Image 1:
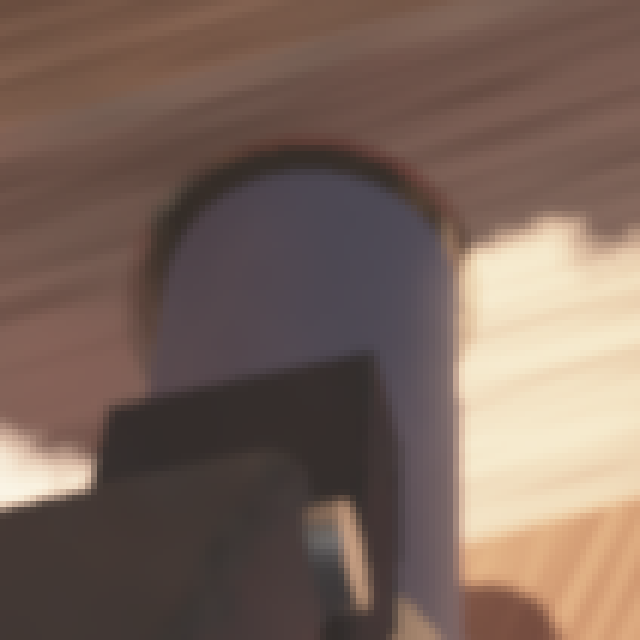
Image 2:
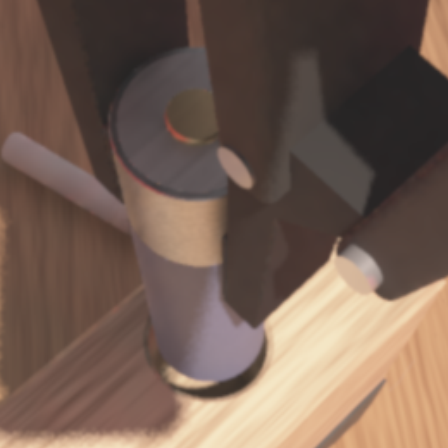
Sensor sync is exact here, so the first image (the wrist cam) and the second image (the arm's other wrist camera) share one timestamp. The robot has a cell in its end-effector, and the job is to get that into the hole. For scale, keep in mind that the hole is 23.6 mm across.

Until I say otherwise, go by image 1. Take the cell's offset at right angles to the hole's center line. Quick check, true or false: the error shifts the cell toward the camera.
True

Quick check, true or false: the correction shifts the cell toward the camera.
False

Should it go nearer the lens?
No

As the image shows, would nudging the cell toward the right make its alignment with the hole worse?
Yes

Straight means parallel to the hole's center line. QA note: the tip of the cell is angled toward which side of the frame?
Right

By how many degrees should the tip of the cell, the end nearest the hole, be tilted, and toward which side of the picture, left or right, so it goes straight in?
6° to the left

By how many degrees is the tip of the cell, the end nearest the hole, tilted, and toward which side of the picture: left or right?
6° to the right
